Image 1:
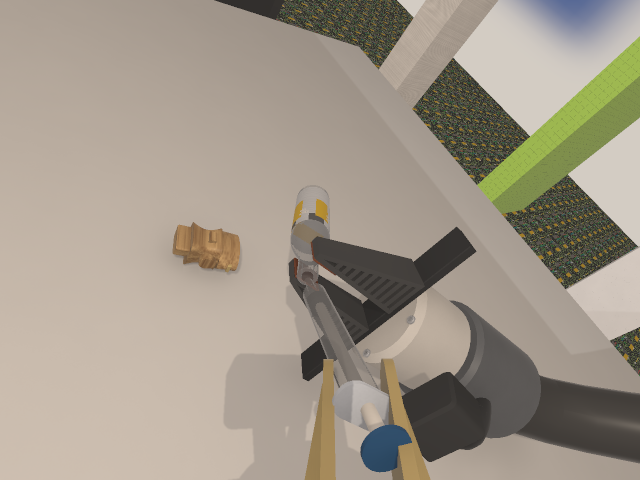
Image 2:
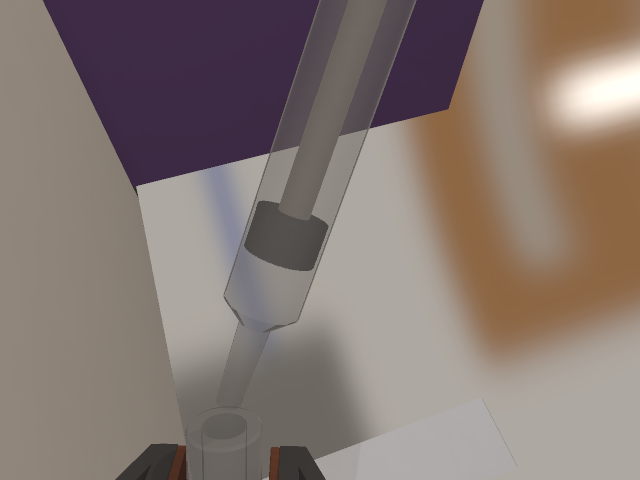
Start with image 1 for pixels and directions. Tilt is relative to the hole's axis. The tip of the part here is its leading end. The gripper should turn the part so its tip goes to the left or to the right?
So the tip goes to the right.
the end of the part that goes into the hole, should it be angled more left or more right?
right
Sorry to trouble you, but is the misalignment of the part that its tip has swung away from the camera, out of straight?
Yes
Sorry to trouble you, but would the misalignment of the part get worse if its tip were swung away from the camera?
Yes
